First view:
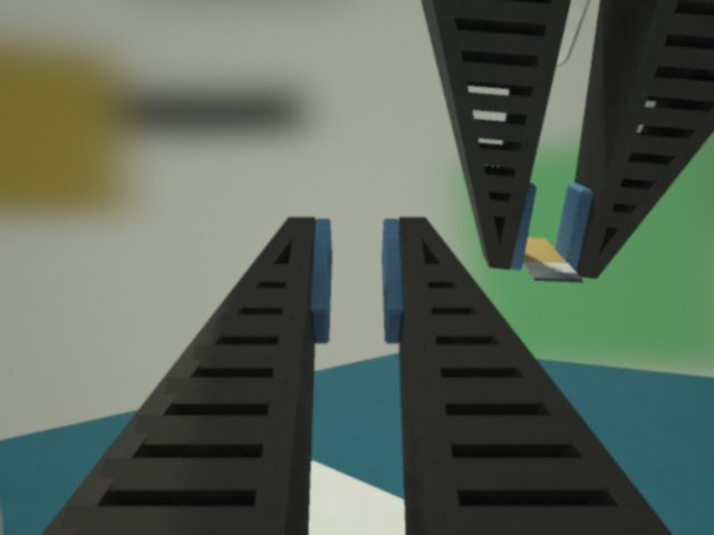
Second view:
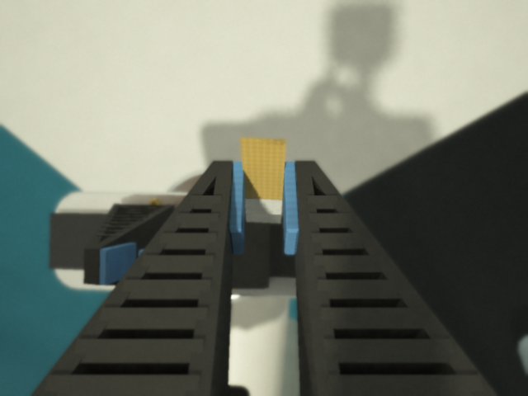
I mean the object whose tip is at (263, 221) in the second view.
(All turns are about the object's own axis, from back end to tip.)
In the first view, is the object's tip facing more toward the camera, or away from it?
toward
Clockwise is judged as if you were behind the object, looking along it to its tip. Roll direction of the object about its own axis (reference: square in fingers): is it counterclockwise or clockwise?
clockwise
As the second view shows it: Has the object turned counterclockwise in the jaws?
no
